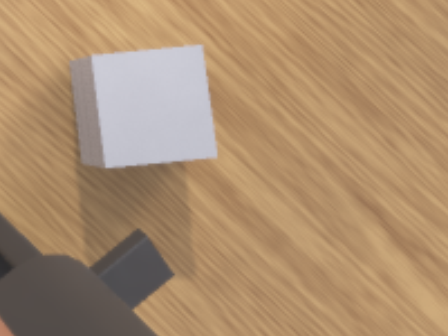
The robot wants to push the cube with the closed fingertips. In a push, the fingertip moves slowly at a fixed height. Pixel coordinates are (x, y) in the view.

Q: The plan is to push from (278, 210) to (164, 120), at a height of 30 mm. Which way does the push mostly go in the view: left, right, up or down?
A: left

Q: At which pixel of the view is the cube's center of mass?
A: (139, 106)

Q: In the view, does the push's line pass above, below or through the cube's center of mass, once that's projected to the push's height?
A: Through it

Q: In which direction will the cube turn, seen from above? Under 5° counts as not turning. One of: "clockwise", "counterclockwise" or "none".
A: none
